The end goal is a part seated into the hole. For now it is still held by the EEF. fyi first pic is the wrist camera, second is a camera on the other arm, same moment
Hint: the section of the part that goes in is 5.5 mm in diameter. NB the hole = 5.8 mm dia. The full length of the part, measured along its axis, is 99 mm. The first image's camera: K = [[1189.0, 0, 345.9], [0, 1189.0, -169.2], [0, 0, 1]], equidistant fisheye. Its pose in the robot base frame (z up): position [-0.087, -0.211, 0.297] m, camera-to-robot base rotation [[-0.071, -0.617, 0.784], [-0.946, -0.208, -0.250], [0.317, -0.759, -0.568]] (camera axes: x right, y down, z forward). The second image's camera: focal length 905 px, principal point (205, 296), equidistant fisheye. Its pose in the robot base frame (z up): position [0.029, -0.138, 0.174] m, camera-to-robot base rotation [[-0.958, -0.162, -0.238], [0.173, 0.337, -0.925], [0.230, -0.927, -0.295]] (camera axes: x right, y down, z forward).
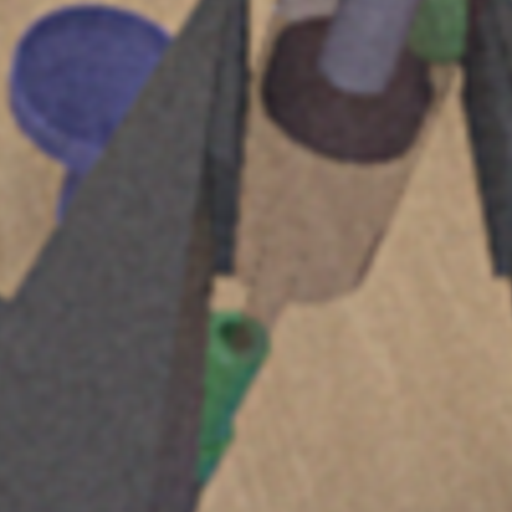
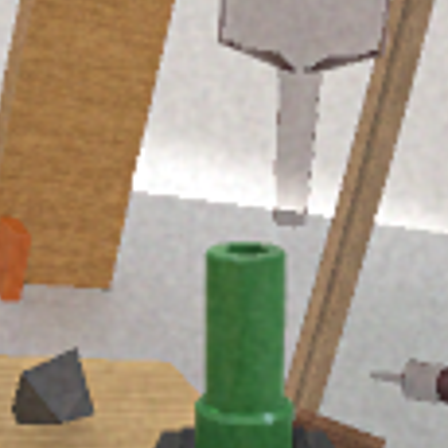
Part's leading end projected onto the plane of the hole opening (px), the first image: (238, 365)
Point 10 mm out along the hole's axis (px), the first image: (258, 291)
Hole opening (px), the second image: (246, 249)
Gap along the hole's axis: 4 mm
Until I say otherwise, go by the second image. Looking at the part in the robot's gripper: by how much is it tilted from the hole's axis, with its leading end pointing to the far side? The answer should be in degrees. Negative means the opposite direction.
4
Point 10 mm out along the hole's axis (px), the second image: (247, 175)
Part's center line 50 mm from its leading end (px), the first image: (348, 84)
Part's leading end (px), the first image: (246, 350)
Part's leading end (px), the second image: (289, 222)
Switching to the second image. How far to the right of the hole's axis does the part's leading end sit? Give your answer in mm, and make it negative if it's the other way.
6
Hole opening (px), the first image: (236, 335)
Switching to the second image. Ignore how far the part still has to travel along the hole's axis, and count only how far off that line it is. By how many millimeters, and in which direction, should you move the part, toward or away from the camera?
1 mm toward the camera
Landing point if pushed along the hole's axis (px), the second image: (288, 248)
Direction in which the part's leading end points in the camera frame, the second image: [-0.05, 0.94, 0.35]
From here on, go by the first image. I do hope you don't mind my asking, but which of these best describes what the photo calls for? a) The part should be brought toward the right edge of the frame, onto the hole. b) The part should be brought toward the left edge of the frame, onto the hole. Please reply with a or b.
b
